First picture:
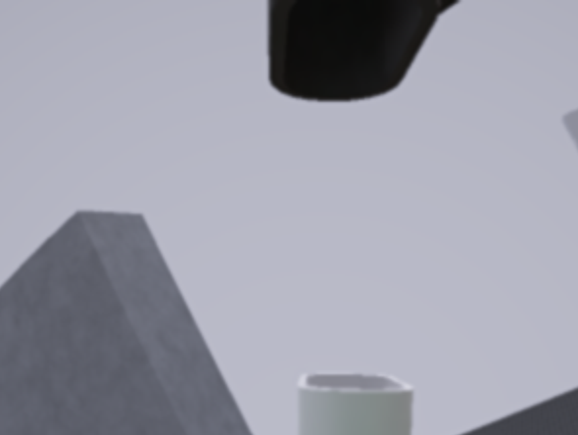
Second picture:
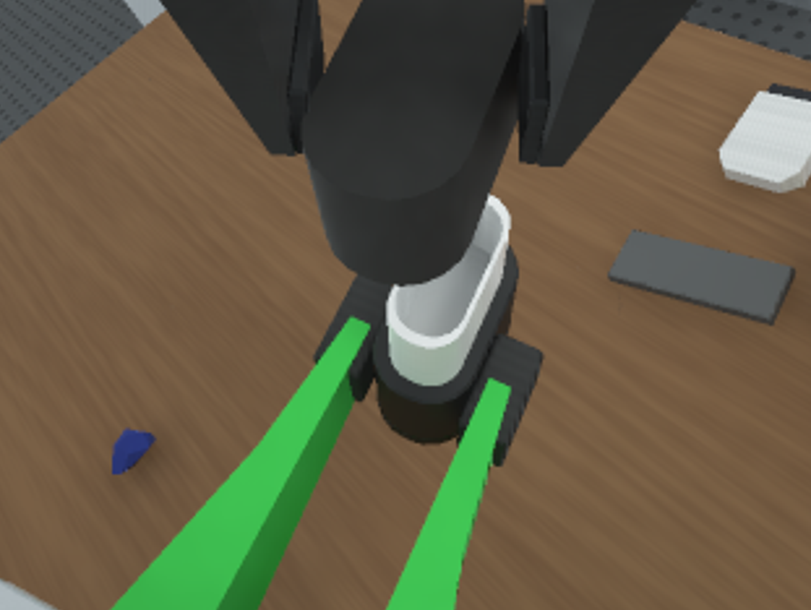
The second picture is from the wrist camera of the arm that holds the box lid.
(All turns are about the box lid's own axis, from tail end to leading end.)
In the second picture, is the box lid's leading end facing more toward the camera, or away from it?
away
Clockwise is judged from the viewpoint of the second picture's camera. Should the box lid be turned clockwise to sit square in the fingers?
no
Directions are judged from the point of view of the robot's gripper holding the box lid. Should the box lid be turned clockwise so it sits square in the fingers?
no
